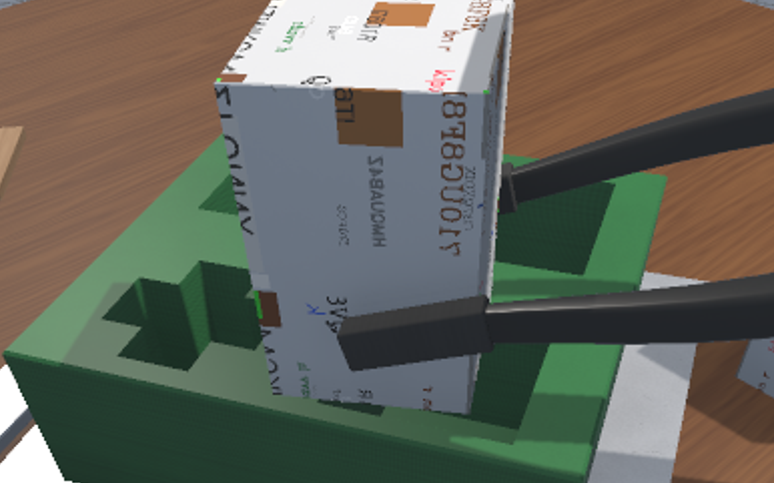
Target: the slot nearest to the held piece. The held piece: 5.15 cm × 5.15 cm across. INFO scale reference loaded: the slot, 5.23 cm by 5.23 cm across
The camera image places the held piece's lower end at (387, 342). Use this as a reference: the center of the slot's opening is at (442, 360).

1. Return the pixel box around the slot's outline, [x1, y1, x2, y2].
[316, 290, 558, 445]
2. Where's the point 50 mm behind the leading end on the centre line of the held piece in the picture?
(380, 161)
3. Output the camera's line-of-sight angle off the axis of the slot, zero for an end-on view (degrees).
52°
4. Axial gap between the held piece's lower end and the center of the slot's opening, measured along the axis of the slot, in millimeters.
1.5 mm
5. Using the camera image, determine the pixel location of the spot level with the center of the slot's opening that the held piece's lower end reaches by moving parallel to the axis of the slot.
(388, 346)
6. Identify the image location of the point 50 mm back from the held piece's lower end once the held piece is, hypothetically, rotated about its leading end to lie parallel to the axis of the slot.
(381, 159)
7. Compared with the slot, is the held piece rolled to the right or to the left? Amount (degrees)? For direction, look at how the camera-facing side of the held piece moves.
right, 9°
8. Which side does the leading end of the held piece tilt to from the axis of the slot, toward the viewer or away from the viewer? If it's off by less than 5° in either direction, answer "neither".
neither
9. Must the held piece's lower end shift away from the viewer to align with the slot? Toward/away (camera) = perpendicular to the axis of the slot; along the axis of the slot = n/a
no
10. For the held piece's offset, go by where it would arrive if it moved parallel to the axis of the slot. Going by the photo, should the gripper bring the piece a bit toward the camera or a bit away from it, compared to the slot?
A bit toward the camera, 6.4 mm.
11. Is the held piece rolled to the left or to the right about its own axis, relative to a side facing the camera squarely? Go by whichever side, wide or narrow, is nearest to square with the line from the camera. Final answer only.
left
